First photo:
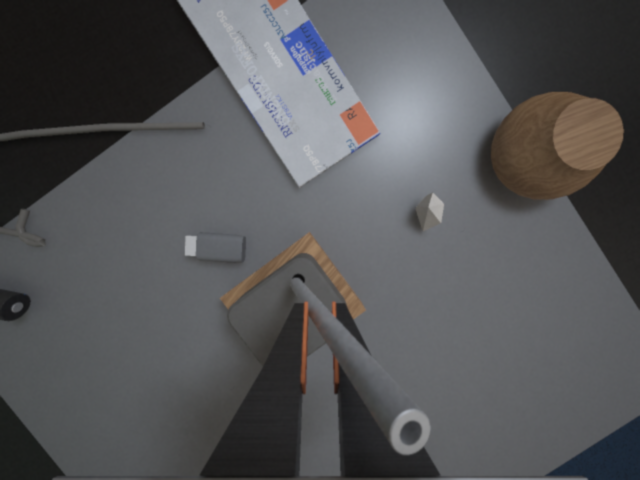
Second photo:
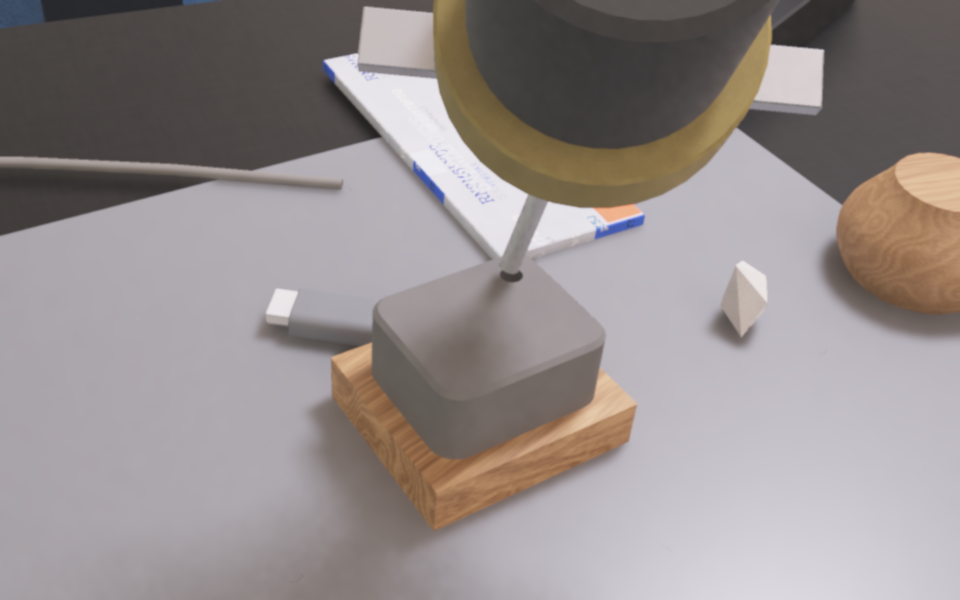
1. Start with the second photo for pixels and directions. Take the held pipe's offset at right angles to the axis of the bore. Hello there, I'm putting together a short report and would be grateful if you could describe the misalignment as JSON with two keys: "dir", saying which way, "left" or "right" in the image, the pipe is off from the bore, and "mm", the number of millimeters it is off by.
{"dir": "left", "mm": 1.2}

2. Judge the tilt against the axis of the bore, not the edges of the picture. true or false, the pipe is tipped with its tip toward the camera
true

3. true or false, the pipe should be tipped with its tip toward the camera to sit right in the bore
false

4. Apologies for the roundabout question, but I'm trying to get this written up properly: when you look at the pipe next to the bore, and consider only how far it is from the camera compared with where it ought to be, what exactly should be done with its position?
Move it farther from the camera

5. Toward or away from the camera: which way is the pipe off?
Toward the camera

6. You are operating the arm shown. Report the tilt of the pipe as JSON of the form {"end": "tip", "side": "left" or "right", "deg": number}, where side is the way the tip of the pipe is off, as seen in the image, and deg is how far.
{"end": "tip", "side": "left", "deg": 13}

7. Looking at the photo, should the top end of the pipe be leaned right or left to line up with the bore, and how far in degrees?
Left, 13°
